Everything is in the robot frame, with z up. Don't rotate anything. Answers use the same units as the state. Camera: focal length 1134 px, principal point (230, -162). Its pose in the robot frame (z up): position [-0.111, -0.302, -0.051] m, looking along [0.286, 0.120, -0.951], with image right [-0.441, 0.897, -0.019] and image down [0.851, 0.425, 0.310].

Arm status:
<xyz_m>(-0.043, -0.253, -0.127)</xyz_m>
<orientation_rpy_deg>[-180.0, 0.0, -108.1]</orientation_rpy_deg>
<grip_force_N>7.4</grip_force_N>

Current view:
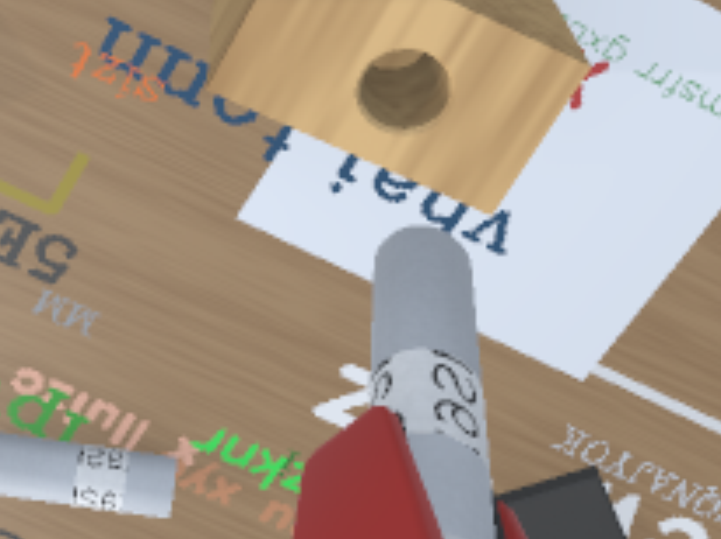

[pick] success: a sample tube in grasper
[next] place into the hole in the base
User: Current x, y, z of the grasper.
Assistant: (-0.043, -0.253, -0.127)

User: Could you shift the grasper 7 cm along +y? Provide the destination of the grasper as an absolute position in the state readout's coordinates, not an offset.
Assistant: (-0.043, -0.183, -0.127)

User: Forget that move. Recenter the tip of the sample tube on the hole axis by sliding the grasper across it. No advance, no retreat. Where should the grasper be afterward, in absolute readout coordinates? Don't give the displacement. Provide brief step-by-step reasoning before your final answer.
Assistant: Now at (-0.043, -0.253, -0.127)
Move by (-0.003, 0.001, 0.000)
x: -0.043 - 0.003 = -0.046
y: -0.253 + 0.001 = -0.252
z: -0.127 + 0.000 = -0.127
=> (-0.046, -0.252, -0.127)

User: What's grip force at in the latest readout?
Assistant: 7.4 N
